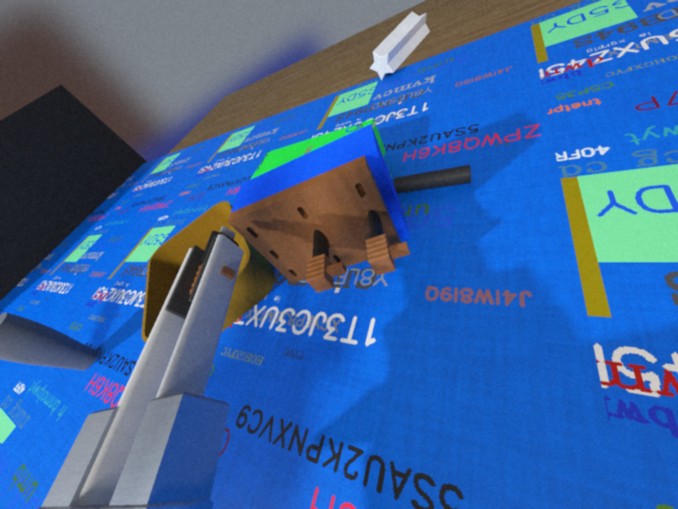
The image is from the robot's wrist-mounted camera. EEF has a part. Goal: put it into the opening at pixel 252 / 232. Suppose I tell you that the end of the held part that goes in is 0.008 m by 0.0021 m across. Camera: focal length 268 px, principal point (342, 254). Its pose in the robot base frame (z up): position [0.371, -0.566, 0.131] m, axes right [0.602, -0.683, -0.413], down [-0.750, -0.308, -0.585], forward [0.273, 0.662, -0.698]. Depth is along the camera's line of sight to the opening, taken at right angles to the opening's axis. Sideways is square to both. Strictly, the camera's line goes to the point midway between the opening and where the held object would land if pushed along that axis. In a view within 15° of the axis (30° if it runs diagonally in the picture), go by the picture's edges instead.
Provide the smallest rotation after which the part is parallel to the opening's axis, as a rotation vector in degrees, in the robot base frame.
[-1, 1, 1]

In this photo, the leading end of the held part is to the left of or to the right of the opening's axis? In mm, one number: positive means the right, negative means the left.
-12.0

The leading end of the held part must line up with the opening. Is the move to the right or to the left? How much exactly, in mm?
12.0 mm right

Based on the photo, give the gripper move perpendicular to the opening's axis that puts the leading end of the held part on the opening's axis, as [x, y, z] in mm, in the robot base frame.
[3.3, -3.5, -11.5]

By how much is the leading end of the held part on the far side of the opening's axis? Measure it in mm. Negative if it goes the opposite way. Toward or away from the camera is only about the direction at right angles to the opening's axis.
-3.4

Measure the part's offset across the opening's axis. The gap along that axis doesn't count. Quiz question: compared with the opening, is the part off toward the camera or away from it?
Toward it
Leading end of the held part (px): (228, 230)
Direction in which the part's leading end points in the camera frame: [-0.03, -0.77, 0.63]

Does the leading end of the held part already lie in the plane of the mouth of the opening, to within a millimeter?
No
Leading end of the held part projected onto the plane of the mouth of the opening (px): (231, 222)
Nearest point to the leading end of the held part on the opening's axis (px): (250, 240)
